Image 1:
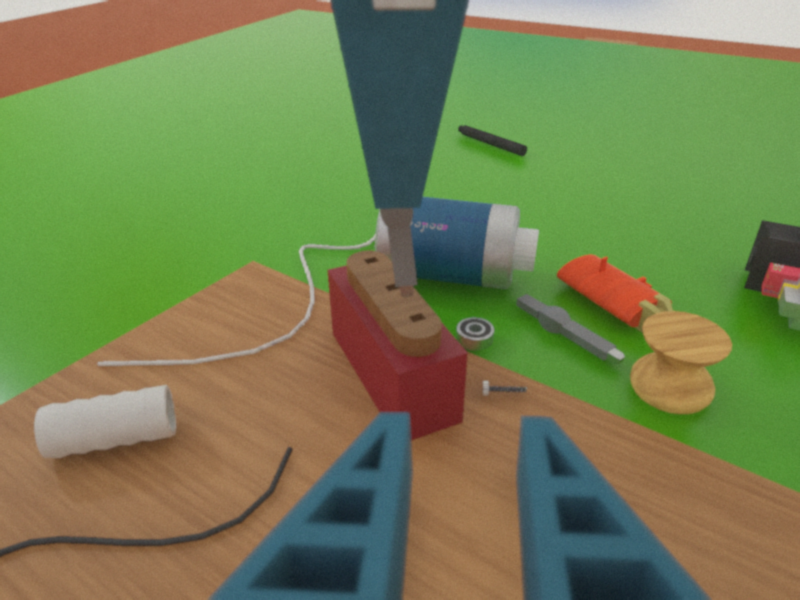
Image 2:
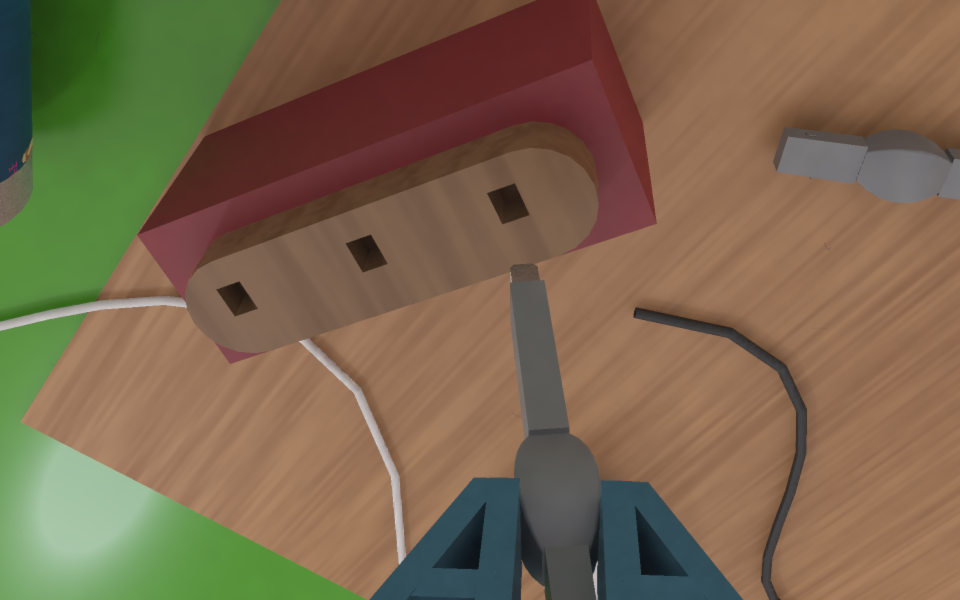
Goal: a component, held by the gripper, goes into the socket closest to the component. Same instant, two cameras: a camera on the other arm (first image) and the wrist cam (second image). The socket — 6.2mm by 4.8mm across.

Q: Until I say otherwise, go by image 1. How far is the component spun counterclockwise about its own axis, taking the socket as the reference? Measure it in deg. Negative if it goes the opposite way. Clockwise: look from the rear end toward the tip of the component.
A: -22
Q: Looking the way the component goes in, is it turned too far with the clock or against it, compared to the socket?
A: With it
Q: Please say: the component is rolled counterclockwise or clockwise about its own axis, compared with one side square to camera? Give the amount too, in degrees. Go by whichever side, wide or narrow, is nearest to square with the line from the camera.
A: Unclear from this view: somewhere between 25° clockwise and 6° counterclockwise. I'd look again from closer, or from another side.
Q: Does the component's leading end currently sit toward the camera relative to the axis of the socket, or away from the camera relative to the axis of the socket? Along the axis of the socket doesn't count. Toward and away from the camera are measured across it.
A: toward
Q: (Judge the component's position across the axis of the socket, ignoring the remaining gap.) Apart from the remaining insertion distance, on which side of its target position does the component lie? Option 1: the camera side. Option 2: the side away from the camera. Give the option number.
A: 1
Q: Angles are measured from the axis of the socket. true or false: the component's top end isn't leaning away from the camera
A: true
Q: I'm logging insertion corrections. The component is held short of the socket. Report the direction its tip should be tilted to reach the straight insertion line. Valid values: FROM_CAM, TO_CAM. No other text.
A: TO_CAM
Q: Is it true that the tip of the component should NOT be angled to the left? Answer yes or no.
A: no
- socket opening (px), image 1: (417, 317)
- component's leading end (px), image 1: (407, 295)
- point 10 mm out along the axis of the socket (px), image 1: (417, 298)
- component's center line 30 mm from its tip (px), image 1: (400, 235)
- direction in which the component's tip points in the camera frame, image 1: [0.09, 0.74, 0.67]
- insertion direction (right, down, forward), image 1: [-0.01, 0.82, 0.57]
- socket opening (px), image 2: (508, 204)
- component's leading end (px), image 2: (522, 273)
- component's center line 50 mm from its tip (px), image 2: (563, 551)
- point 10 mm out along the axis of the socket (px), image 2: (505, 236)
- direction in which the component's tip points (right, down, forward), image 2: [-0.06, -0.65, 0.76]
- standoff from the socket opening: 14 mm
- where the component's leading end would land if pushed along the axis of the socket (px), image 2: (526, 227)
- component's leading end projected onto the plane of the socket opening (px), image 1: (407, 321)
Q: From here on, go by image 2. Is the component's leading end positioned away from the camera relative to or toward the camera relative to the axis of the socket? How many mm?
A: away, 4 mm
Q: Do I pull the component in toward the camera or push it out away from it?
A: Pull it in toward the camera, 4 mm.
